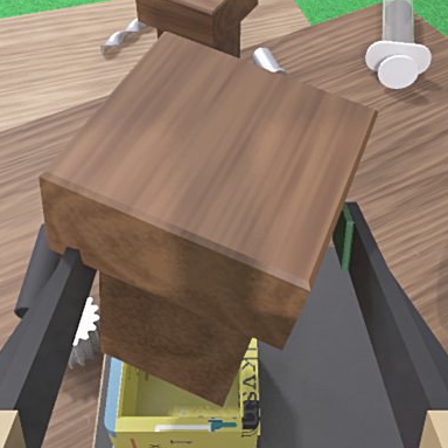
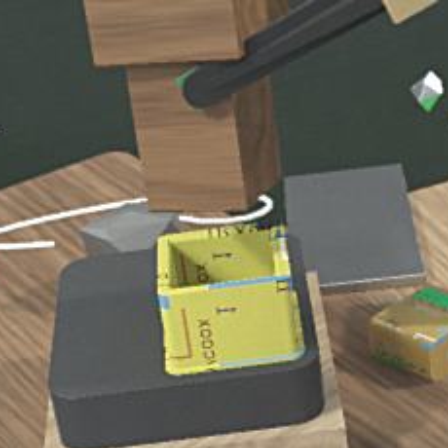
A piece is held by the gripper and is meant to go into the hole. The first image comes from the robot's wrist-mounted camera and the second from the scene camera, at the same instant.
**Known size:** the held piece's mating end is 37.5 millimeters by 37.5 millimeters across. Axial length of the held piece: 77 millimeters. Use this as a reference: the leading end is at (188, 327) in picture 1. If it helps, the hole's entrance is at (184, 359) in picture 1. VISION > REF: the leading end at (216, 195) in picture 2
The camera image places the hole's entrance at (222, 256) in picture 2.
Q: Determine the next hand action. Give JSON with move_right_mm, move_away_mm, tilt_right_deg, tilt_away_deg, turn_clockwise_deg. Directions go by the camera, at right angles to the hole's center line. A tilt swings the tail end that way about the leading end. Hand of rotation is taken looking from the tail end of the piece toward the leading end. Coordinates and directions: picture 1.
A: {"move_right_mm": -2.2, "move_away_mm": 1.5, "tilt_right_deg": -8, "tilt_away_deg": 1, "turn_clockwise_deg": -22}
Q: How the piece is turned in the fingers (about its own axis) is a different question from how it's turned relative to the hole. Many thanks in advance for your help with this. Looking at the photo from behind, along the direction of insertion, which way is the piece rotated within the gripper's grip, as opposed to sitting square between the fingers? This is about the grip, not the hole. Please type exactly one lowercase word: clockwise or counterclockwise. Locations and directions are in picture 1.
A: clockwise
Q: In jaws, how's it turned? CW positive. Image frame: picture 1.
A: +22°
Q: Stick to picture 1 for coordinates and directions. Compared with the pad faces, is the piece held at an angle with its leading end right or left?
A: left
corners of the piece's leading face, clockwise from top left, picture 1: (160, 260), (264, 304), (220, 404), (104, 352)
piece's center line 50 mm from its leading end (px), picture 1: (209, 222)
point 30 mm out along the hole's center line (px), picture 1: (179, 312)
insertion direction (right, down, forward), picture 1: [0.00, 0.61, 0.79]
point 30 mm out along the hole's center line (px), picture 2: (211, 182)
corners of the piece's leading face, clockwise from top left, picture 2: (151, 212), (189, 180), (279, 179), (245, 211)
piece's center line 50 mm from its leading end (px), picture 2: (197, 55)
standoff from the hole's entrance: 23.5 mm
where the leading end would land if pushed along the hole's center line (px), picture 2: (224, 253)
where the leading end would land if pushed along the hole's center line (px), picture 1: (191, 362)
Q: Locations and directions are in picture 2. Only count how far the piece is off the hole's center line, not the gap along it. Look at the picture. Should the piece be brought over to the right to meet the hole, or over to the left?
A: left
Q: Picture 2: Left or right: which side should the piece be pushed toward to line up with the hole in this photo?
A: left
